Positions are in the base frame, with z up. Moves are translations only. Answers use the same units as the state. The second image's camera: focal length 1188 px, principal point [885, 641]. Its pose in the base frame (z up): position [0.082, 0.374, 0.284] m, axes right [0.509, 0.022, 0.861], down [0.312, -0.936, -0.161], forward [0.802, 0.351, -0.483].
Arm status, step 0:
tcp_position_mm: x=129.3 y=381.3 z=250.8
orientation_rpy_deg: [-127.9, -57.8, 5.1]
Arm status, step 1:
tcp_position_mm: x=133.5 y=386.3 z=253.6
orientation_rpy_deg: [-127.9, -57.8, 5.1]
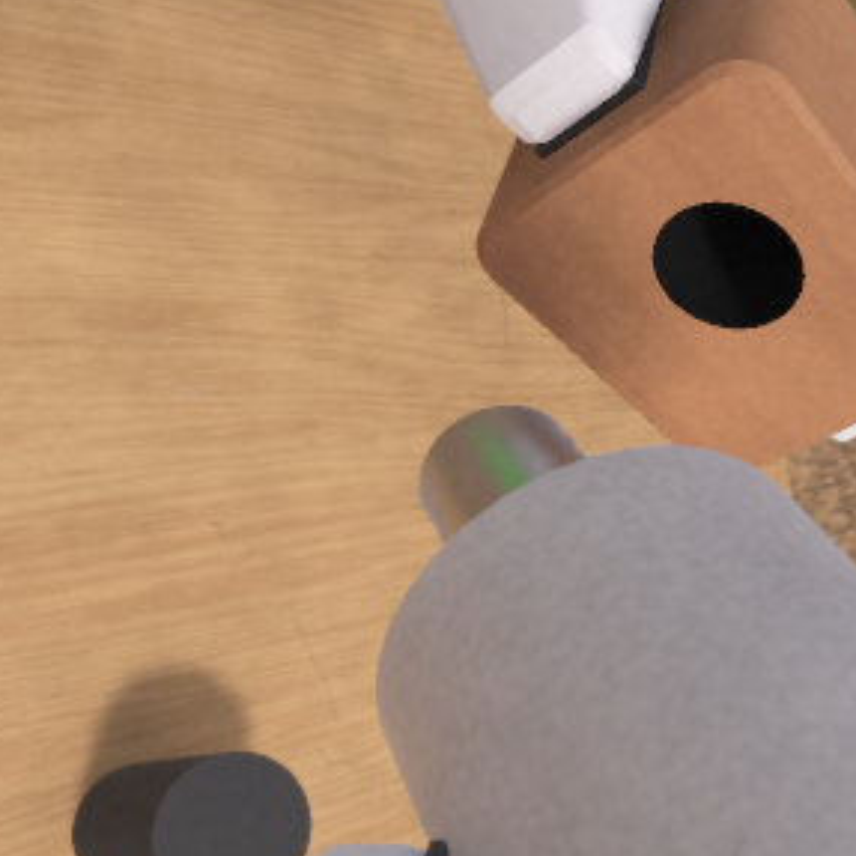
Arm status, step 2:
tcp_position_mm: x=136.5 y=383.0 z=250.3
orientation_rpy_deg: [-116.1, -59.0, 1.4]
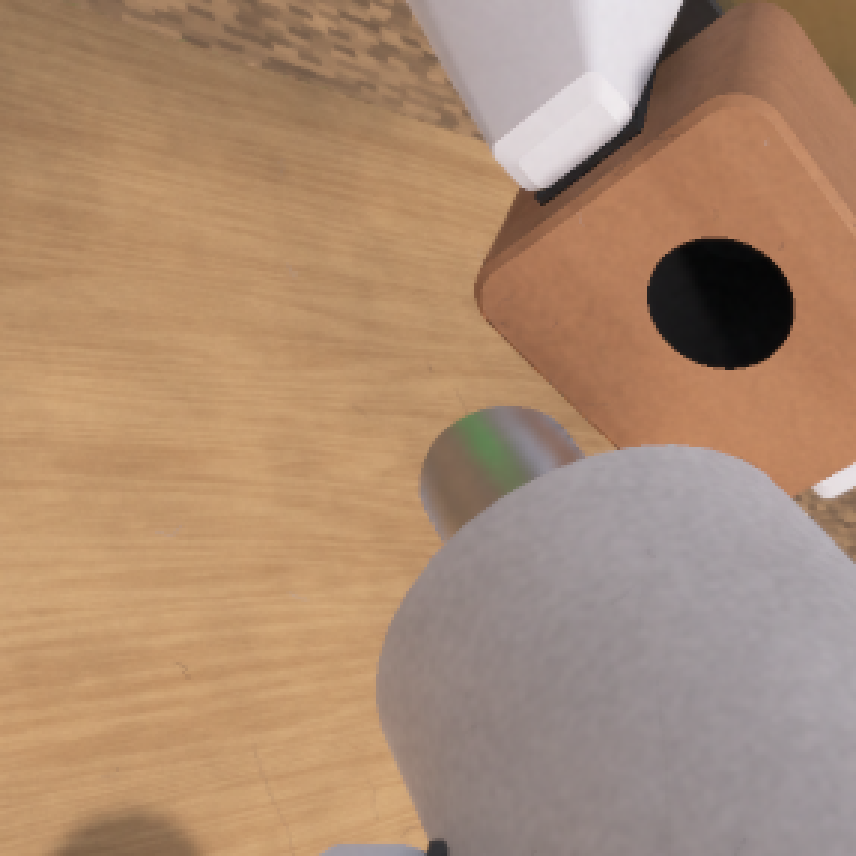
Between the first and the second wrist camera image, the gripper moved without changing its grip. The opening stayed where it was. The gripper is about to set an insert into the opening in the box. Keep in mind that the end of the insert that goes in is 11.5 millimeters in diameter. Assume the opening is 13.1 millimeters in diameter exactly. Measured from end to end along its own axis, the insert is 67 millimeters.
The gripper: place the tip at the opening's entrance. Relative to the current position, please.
x=17.0 y=23.5 z=5.1
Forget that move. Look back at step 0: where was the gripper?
x=129.3 y=381.3 z=250.8
